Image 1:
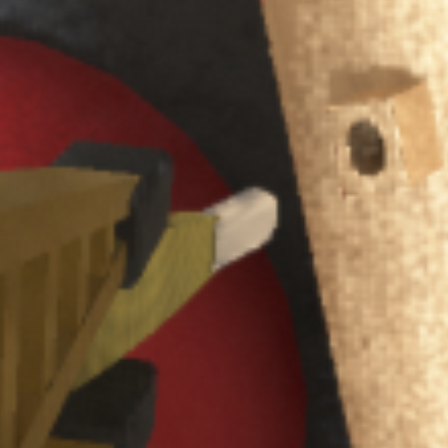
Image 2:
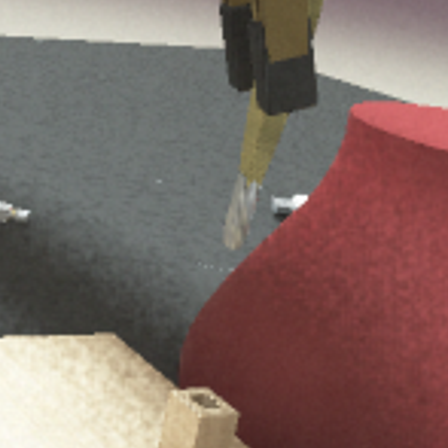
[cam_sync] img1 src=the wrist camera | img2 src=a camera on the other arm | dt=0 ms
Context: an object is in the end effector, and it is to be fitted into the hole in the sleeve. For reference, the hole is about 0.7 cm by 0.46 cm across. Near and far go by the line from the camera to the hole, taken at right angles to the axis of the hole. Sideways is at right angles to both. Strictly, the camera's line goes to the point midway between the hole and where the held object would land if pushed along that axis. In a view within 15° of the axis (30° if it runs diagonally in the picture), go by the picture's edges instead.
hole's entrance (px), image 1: (366, 148)
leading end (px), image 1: (266, 211)
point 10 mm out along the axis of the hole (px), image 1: (335, 165)
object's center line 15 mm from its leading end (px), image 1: (192, 248)
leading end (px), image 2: (231, 246)
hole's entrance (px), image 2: (204, 400)
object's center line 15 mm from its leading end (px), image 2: (252, 168)
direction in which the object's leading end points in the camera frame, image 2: [-0.20, 0.92, 0.34]
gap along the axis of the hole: 0.0321 m
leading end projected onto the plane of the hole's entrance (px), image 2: (197, 400)
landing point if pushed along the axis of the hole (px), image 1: (376, 151)
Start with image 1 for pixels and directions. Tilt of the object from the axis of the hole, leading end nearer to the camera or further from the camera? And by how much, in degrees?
2.9 deg nearer
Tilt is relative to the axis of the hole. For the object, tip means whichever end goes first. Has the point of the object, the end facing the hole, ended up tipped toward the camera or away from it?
Toward the camera
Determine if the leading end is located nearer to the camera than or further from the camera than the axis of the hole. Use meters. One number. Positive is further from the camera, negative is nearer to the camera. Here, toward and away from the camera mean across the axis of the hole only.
-0.0011
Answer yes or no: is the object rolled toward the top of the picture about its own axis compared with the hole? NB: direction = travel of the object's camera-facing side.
no
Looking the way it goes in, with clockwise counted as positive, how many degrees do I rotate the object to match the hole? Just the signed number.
-18.4
